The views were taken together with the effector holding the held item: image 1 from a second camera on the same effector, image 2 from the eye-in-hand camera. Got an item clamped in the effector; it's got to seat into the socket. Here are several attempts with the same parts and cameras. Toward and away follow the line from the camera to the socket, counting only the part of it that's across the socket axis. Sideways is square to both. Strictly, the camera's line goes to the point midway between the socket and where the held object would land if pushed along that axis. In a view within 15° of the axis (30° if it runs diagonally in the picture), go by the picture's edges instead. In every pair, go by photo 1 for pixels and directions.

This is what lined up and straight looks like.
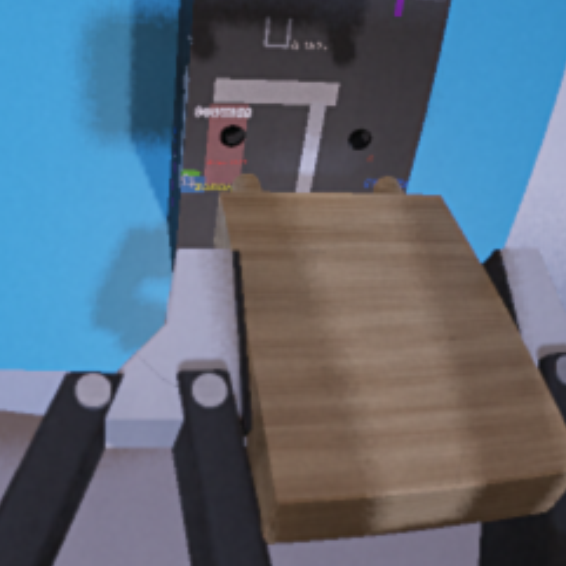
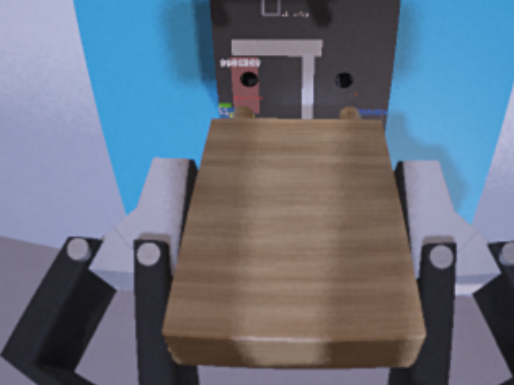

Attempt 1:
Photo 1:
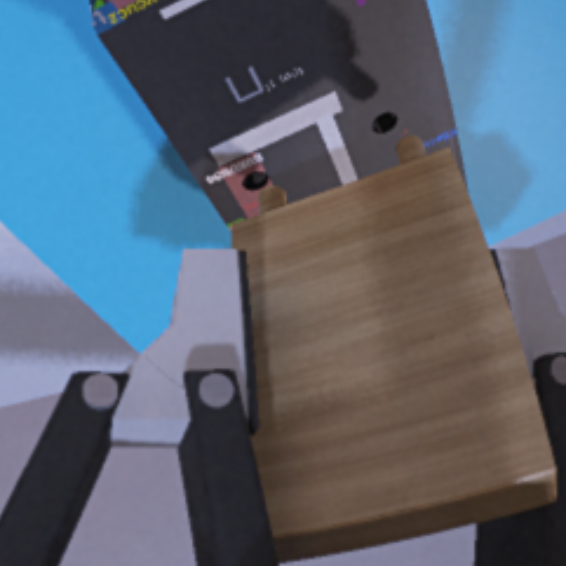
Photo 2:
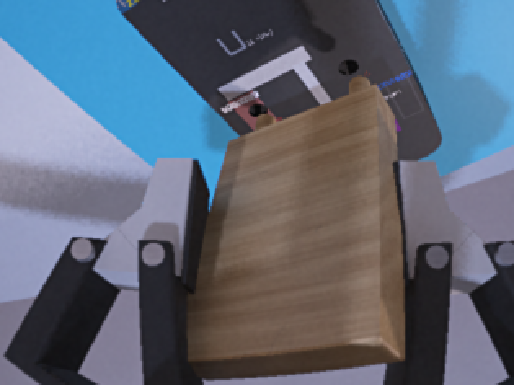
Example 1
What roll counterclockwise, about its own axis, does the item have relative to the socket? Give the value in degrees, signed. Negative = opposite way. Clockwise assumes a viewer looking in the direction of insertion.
+2
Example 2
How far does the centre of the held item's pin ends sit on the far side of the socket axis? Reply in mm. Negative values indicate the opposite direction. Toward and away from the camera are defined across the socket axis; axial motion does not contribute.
-0.1
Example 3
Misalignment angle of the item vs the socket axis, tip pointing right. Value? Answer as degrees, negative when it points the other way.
+8
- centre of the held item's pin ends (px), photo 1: x=339, y=169
